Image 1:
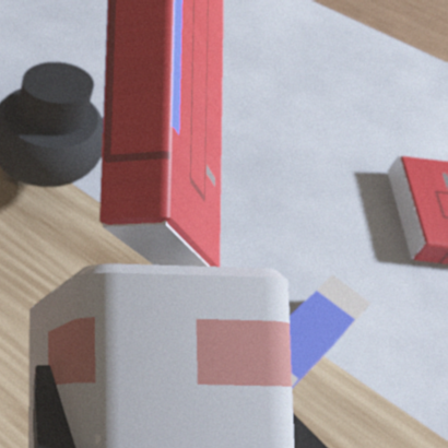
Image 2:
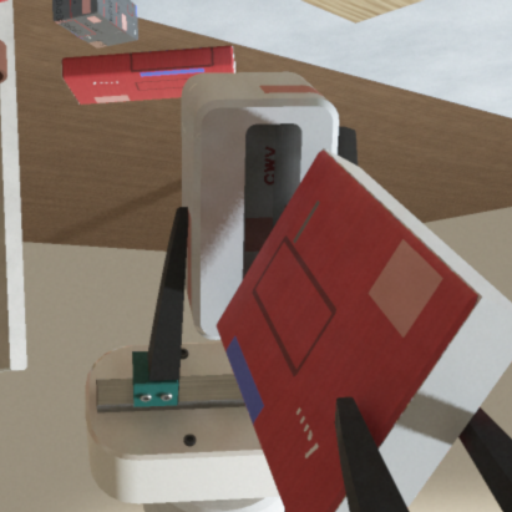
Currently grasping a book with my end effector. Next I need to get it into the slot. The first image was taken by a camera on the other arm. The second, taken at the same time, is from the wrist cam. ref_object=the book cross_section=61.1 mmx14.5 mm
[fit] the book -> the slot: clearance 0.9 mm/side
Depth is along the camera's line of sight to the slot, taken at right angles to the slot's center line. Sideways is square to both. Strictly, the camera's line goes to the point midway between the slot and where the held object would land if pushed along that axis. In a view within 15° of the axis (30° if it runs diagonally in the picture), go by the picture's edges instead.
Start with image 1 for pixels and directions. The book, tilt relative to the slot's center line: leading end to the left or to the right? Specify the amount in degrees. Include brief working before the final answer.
Leading end at (166, 253)
50 mm back along its center line: (171, 43)
If it were straight, that would be at (163, 43)
The difference has a component of 8.5 px to the right
At about 4.41 px/mm, that's 8.5 / 4.41 = 1.9 mm
Its back end leans asin(1.9 / 50) = 2° that way, so its leading end points to the left
Final answer: left, 2 deg

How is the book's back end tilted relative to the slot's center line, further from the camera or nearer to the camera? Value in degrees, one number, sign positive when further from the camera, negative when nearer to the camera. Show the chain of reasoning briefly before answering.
Leading end at (166, 253)
50 mm back along its center line: (171, 43)
If it were straight, that would be at (163, 43)
The difference has a component of 1.2 px further from the camera
At about 1.74 px/mm, that's 1.2 / 1.74 = 0.7 mm
Its back end leans asin(0.7 / 50) = 1° that way, so its leading end points nearer to the camera
Final answer: +1

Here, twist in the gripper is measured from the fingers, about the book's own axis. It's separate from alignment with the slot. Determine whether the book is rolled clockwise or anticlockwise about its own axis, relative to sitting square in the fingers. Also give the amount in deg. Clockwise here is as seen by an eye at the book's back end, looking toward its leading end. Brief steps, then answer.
Across its leading end, its midline runs from (139, 254) to (194, 253)
Square in the fingers, that would run from (139, 251) to (193, 255)
So it's rolled about 29° clockwise
Final answer: clockwise, 29 deg

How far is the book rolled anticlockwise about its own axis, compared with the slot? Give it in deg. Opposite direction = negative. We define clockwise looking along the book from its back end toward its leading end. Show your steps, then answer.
Across its leading end, its midline runs from (139, 254) to (194, 253)
Matched to the slot, that would run from (139, 251) to (193, 255)
So it's rolled about 29° clockwise
Final answer: -29

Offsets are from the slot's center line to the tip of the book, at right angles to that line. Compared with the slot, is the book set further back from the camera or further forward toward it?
Further forward

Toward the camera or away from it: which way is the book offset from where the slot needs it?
Toward

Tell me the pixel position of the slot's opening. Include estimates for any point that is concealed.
(147, 289)

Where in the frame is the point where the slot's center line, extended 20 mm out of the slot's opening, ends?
(146, 203)

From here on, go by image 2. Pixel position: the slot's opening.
(270, 229)

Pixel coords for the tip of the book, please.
(286, 249)

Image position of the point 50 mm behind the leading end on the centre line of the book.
(330, 317)

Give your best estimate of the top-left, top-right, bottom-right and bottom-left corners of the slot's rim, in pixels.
(245, 124), (302, 123), (293, 326), (241, 328)

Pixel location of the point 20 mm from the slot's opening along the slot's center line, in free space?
(282, 252)

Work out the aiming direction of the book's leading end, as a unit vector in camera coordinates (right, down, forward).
[-0.13, -0.39, 0.91]

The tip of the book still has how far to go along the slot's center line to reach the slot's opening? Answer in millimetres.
7.7 mm

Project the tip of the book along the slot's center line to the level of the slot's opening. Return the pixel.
(281, 241)

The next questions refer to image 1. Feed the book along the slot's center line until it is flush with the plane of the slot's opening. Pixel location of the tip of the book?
(167, 287)
